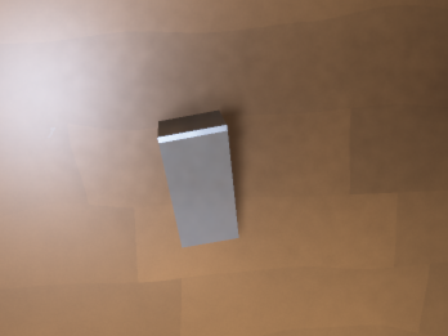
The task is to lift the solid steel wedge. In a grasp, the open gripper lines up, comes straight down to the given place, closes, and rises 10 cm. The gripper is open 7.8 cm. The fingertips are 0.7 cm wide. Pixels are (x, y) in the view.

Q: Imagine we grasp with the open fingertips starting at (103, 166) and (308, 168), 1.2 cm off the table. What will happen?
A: It's held firmly, and lifts cleanly.
